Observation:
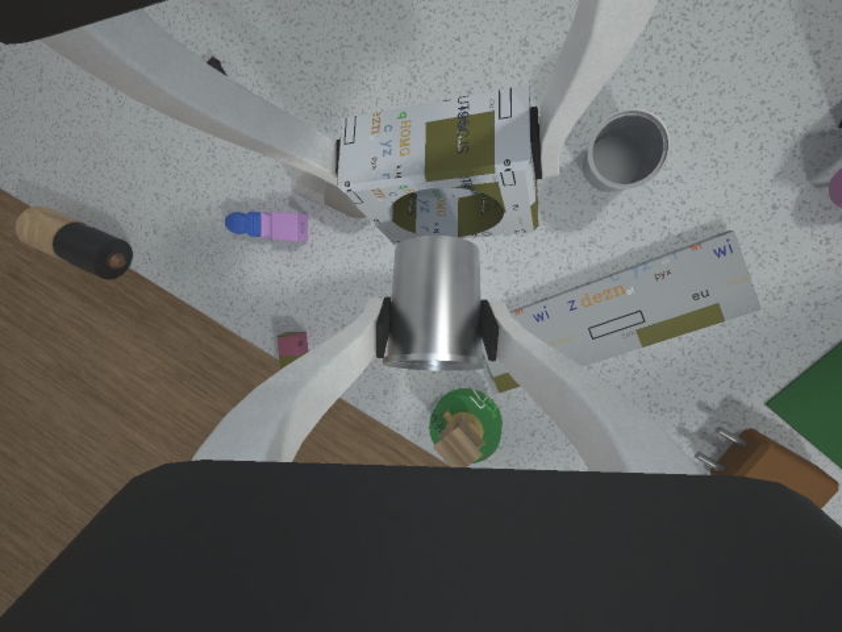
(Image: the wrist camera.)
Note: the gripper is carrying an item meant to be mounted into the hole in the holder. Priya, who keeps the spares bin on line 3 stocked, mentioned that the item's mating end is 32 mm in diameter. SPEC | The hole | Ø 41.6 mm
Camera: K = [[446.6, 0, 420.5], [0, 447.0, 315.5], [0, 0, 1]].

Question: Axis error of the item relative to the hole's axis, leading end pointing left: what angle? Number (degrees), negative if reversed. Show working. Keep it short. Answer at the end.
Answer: Leading end at [437, 251]
30 mm back along its center line: [435, 329]
If it were straight, that would be at [435, 329]
The difference has a component of 0.0 px left
At about 2.73 px/mm, that's 0.0 / 2.73 = 0.0 mm
Its rear end leans asin(0.0 / 30) = 0° that way
=> 0
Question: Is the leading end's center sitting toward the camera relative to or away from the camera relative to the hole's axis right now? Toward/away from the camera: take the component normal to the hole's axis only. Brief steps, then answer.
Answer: Leading end at [437, 251], hole at [445, 215]
Gap along the axis ≈ 10.4 mm
Pushed straight in, it lands at [437, 226]
Its miss has a component of 10.5 px away from the camera
Scale that way ≈ 1.12 px/mm
Offset = 10.5 / 1.12 = 9.4 mm
=> Away
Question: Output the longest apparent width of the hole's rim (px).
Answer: 115 px
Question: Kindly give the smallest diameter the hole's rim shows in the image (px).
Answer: 50 px
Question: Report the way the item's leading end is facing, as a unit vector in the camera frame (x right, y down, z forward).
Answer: [0.03, -0.98, 0.21]
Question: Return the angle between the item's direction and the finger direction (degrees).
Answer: 59°
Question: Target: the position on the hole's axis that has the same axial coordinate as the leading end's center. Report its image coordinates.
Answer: [445, 242]
